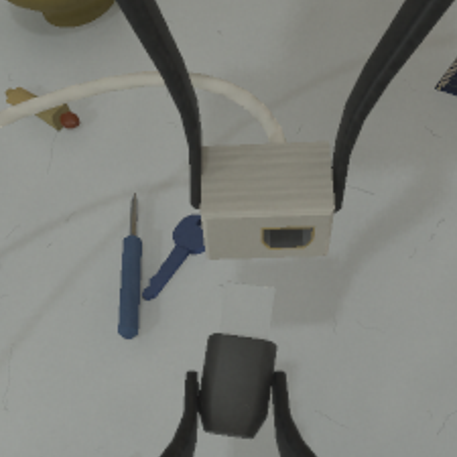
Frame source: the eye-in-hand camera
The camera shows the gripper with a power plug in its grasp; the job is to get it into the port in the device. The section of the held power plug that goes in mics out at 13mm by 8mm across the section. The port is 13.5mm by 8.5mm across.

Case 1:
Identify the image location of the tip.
(250, 288)
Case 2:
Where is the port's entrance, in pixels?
(287, 238)
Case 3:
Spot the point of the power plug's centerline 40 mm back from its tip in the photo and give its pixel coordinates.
(228, 434)
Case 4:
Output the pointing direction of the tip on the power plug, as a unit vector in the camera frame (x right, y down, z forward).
[0.15, -0.98, 0.15]
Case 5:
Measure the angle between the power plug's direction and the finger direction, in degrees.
42 degrees
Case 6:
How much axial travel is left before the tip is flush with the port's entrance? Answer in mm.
16.6 mm
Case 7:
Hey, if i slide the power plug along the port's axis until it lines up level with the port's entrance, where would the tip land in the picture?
(249, 238)
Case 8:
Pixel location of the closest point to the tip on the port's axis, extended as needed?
(289, 288)
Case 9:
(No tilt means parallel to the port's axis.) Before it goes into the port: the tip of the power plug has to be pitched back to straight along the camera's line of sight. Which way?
Away from the lens
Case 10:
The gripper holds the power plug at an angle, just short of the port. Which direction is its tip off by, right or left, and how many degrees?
Right, 10 degrees
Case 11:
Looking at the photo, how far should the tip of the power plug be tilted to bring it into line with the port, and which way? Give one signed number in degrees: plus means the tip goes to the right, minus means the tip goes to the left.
-10°
